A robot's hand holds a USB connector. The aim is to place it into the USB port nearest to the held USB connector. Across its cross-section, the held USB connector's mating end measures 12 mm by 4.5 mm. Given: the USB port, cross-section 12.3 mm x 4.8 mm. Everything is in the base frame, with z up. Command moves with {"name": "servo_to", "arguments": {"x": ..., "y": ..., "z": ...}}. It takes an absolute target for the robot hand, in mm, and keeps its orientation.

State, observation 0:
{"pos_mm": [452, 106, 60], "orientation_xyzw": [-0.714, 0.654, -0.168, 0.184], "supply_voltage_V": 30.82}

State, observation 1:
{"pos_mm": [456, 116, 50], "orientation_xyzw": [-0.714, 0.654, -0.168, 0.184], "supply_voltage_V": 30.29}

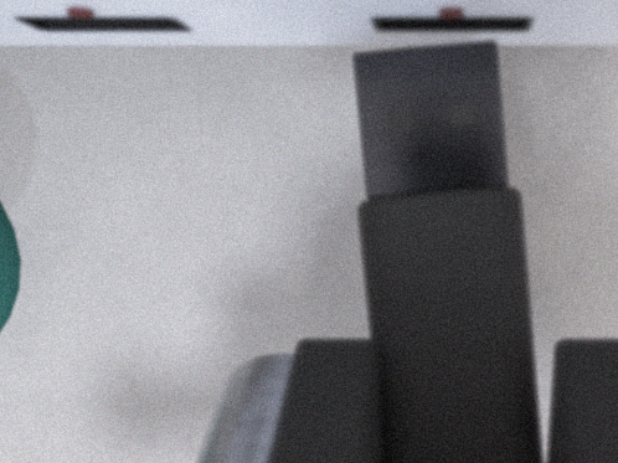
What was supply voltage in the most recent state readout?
30.29 V
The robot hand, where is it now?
[456, 116, 50]
